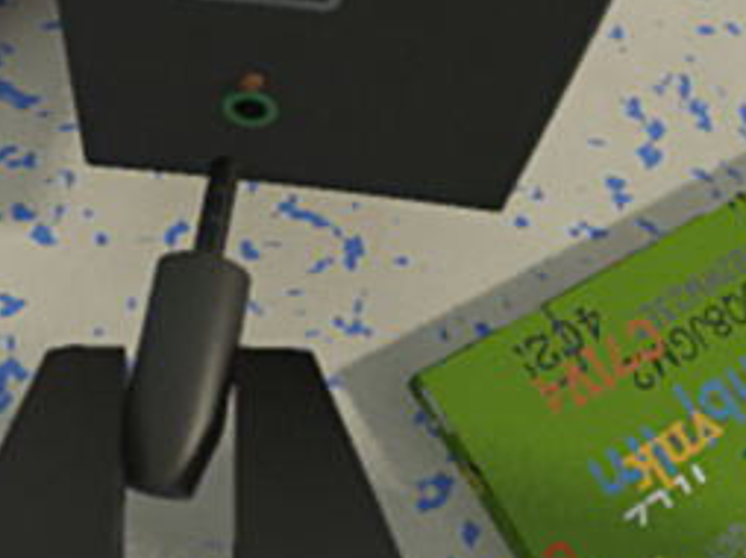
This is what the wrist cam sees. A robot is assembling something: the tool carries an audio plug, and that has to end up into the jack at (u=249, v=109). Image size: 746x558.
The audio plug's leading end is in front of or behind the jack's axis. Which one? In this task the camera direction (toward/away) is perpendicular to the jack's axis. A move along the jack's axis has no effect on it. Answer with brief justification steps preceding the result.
Tip at (226, 162), jack at (249, 109)
Gap along the axis ≈ 1.9 mm
Pushed straight in, it lands at (228, 148)
Its miss has a component of 41.1 px away from the viewer
Scale that way ≈ 5.38 px/mm
Offset = 41.1 / 5.38 = 7.6 mm
Final answer: behind
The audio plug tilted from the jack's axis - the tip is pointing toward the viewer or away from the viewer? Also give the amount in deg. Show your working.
If it were straight, the audio plug would be seen about 56° from end-on
It's seen about 58° from end-on
Its back end leans 58 - 56 = 2° away from the viewer, so its tip points toward the viewer
Final answer: 2° toward
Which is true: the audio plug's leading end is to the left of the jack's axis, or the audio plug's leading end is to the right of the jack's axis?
left
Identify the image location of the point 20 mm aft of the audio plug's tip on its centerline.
(193, 325)
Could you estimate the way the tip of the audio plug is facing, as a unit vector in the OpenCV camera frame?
[0.18, -0.93, 0.31]
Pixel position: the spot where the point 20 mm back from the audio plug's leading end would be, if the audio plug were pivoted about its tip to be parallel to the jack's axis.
(206, 324)
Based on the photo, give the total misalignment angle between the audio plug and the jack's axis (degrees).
4
